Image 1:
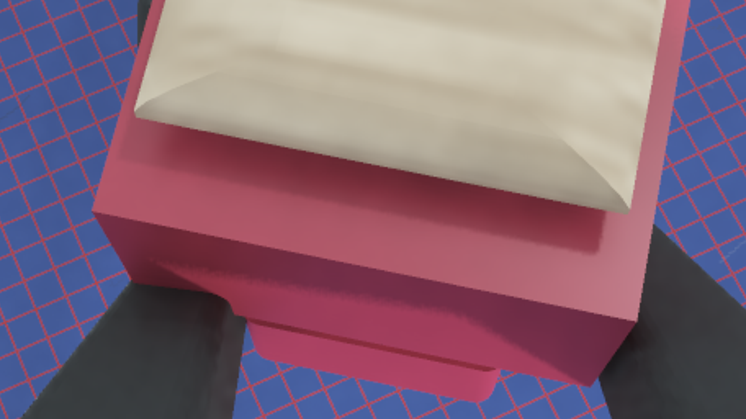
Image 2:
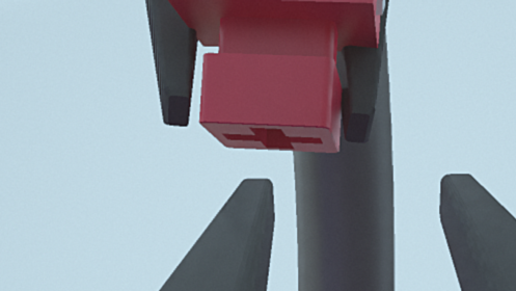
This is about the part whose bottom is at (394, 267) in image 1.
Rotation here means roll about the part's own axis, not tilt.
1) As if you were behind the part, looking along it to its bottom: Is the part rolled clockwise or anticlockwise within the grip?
Clockwise

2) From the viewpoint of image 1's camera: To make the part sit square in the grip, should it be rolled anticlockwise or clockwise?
Anticlockwise

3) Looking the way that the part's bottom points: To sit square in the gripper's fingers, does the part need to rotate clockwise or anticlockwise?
Anticlockwise

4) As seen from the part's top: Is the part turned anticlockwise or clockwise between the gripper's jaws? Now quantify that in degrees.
13 degrees clockwise
